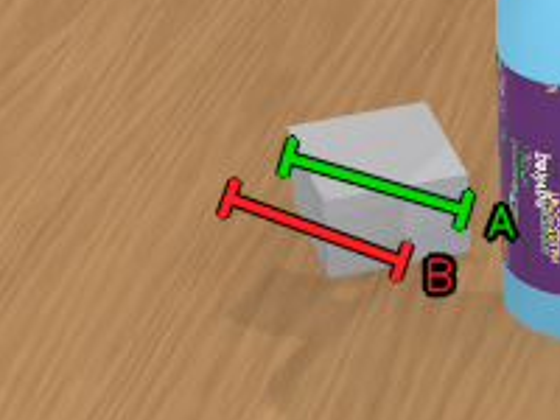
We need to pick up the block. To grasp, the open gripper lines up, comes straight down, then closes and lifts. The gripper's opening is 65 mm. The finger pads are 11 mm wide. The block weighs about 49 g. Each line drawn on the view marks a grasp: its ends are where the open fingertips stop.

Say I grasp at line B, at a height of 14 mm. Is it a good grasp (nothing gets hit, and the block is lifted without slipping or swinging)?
No
